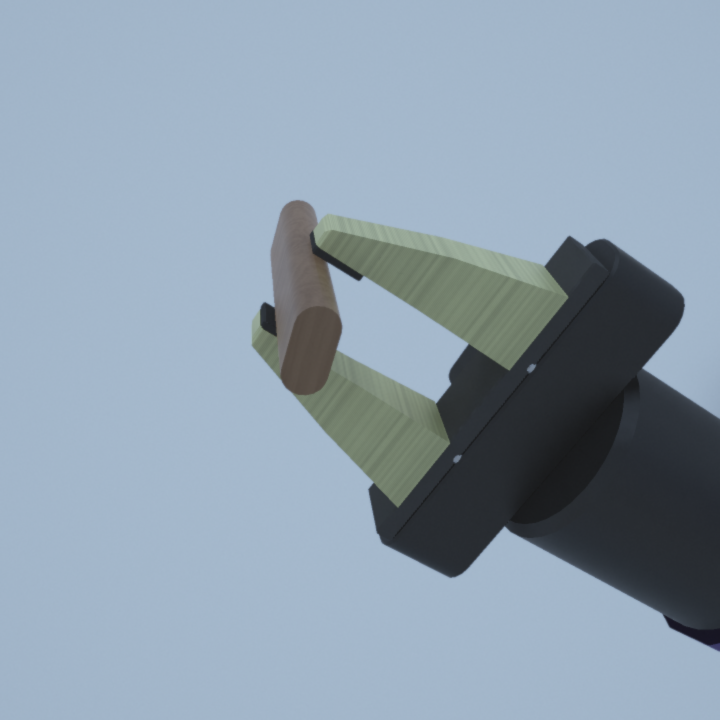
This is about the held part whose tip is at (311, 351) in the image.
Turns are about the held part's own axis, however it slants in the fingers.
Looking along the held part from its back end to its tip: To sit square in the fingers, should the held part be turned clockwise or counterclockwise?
Counterclockwise
